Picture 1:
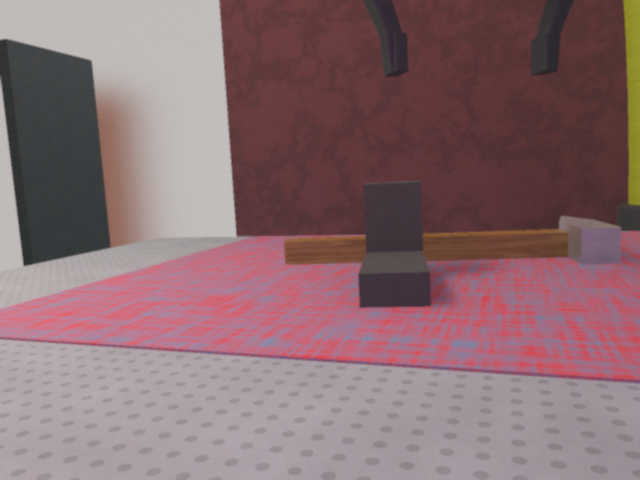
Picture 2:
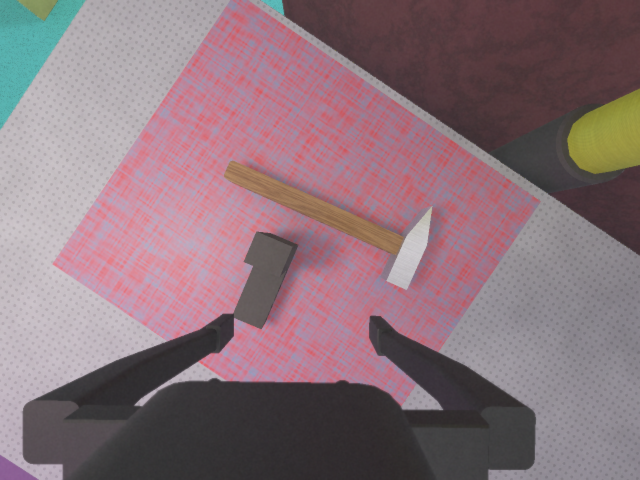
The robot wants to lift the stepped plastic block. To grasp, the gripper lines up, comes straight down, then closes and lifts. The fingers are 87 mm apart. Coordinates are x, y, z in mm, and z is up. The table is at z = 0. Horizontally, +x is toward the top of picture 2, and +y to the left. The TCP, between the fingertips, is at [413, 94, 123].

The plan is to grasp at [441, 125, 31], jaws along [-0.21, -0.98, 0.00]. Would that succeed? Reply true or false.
true
